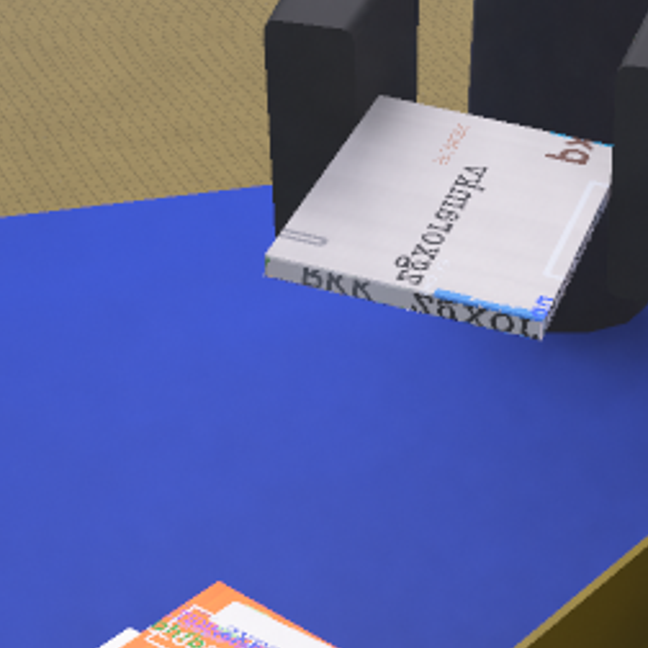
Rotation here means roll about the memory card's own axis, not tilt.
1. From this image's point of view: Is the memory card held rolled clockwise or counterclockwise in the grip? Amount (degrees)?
5.1° clockwise
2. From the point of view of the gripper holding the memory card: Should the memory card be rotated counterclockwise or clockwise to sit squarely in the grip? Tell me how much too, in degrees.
5.1° clockwise
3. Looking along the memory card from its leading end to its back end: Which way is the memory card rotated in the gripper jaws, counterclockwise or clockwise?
Clockwise
